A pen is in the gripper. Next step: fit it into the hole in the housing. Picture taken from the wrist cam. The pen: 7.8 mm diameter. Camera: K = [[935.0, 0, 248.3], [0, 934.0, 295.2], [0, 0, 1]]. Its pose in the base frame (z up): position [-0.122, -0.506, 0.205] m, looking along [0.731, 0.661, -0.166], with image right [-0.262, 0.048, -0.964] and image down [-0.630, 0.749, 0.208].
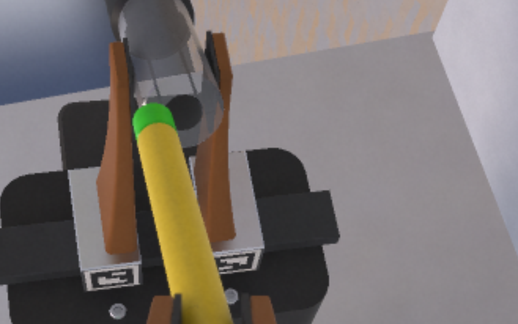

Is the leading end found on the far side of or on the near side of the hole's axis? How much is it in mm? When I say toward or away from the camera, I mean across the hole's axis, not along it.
Near side, 5.3 mm
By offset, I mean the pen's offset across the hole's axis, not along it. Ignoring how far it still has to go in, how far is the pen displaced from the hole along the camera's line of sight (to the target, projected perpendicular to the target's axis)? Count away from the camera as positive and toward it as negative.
-5.3 mm
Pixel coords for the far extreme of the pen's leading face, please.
[156, 131]
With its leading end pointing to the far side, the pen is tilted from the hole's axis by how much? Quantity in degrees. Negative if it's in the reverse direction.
2
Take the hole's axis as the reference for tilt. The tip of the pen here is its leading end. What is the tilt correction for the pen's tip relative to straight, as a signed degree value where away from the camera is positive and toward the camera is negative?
-2°
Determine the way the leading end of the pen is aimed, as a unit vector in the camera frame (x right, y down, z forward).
[-0.20, -0.62, 0.76]
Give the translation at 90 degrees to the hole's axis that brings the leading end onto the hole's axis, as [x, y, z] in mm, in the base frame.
[-0.3, 4.3, -7.0]
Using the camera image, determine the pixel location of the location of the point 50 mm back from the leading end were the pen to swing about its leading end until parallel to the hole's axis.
[196, 279]
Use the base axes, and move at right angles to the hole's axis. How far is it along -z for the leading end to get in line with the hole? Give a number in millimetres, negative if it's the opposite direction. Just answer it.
7.0
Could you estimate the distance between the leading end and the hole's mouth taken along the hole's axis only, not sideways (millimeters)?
7.8 mm
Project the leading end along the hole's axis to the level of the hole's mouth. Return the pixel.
[146, 99]
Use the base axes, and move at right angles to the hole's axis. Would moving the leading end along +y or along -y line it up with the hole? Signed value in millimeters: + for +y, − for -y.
4.3
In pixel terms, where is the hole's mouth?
[183, 112]
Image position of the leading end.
[152, 118]
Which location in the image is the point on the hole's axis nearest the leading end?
[189, 132]
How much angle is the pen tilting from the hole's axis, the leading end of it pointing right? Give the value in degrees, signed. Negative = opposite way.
0
